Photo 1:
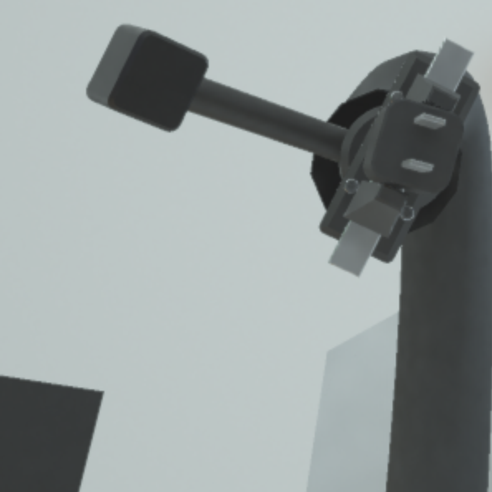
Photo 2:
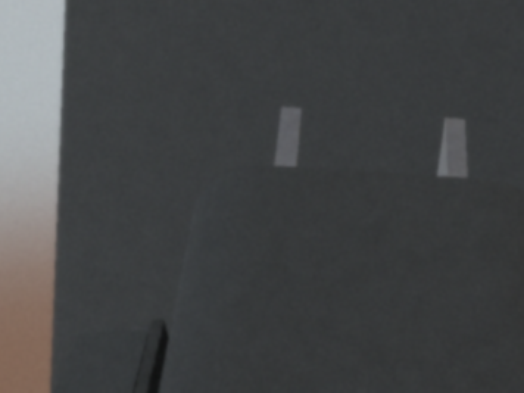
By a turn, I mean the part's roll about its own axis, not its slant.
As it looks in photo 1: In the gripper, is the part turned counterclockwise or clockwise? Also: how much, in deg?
11 degrees counterclockwise

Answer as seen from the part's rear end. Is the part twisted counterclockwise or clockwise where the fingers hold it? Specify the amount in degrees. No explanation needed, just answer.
11 degrees clockwise

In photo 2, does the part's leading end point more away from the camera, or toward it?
away

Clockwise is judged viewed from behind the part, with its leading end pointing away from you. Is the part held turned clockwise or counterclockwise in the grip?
clockwise

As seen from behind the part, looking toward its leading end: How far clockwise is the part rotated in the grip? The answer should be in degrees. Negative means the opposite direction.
11
